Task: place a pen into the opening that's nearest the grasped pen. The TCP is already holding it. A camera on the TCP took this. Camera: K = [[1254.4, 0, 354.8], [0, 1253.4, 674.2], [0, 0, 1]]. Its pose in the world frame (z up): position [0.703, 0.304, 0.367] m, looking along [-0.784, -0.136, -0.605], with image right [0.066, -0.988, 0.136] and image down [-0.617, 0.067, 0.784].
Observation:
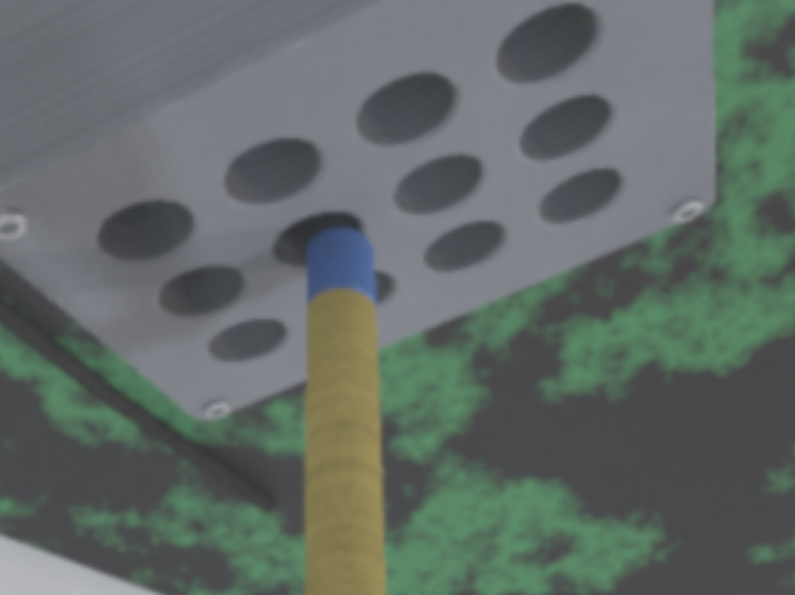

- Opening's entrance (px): (318, 242)
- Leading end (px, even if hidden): (340, 249)
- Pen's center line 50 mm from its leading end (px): (344, 514)
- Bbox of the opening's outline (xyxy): [274, 213, 361, 270]
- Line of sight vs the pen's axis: 43 degrees
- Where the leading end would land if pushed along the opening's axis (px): (337, 239)
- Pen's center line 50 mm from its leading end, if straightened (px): (436, 542)
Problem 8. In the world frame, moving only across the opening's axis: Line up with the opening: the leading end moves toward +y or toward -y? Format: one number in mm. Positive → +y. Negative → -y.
+3
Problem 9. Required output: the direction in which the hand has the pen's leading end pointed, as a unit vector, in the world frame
[0.18, -0.11, -0.98]
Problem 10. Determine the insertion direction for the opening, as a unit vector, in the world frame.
[0.39, 0.19, -0.90]
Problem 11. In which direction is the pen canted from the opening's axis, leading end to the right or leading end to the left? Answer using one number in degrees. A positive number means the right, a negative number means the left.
+12
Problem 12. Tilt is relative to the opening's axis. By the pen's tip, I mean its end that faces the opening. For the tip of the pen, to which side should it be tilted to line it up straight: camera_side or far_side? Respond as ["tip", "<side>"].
["tip", "camera_side"]
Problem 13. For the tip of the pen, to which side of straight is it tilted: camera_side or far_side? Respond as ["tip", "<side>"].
["tip", "far_side"]
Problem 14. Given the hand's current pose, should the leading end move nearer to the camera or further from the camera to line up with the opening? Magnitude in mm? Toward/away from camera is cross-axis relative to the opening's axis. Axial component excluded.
Nearer, 1 mm
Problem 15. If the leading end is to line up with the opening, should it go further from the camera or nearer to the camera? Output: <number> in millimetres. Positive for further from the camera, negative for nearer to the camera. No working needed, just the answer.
-1
